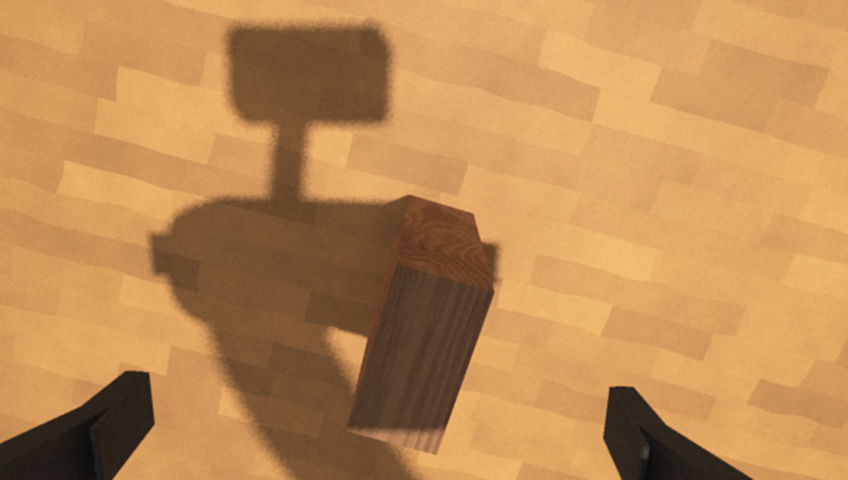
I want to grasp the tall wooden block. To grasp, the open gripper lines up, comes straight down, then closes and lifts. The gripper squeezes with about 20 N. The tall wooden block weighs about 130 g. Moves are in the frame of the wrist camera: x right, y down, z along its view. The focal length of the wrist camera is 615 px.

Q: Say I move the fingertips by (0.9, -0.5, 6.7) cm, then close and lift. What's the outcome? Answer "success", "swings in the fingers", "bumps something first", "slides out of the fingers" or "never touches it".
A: success
